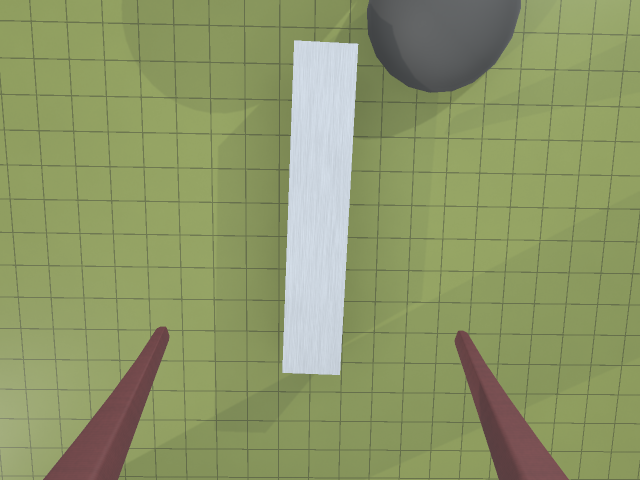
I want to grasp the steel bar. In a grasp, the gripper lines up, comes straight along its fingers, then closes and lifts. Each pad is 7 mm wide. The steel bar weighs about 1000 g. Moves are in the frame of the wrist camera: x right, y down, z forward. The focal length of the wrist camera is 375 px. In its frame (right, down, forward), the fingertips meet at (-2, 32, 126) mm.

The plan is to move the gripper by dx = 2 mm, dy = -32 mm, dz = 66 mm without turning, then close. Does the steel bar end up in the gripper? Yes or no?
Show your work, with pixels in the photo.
Open fingertips: (223, 237) and (412, 240)
Their height above the table: 9 mm
Way in: clear.
The fingers overlap it by 27 mm from their tips.
Width at the pads: 27 mm
Once gripped, the pads press on it head-on.
Weight: about 1000 g
Center of mass: (318, 214)
The pads can hold that.
Answer: Yes

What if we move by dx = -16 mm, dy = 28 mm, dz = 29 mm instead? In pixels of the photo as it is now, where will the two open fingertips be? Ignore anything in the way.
(158, 383) and (393, 386)

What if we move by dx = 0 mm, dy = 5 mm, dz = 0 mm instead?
(167, 348) and (456, 351)

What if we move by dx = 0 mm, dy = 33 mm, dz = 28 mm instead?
(196, 394) and (431, 397)

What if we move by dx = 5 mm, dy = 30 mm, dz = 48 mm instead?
(221, 370) and (429, 372)

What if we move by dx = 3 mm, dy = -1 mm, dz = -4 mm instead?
(174, 330) and (470, 334)

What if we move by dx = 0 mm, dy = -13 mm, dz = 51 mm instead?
(211, 277) and (417, 280)

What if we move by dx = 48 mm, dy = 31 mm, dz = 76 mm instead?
(315, 355) and (493, 357)
